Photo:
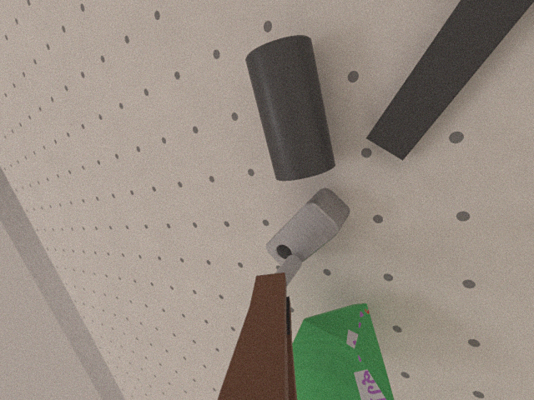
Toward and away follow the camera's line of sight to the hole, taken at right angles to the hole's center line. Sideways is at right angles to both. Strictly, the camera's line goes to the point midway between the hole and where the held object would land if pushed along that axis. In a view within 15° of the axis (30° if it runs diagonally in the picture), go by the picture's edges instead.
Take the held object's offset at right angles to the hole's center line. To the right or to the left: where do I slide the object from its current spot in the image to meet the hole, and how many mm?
To the left, 9.1 mm
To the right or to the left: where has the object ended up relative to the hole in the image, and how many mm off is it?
To the right, 9.1 mm
